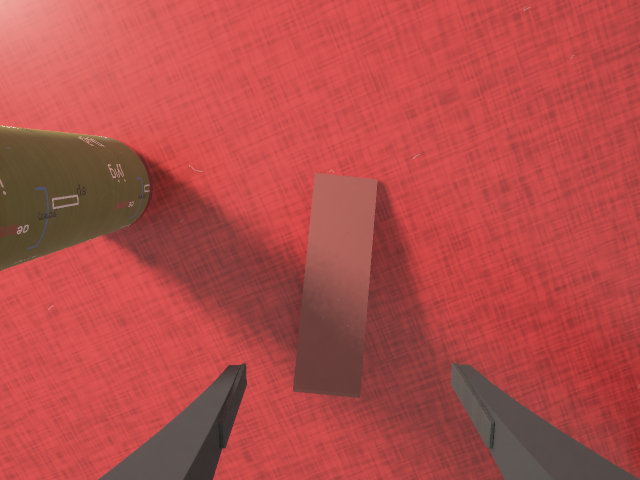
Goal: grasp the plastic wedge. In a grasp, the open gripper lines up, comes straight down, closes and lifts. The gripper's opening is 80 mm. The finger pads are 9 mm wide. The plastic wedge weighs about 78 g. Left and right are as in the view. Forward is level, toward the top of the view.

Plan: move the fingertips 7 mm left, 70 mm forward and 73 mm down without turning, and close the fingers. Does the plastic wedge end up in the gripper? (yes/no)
no

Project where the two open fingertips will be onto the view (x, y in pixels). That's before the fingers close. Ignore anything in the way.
[253, 184] and [404, 183]
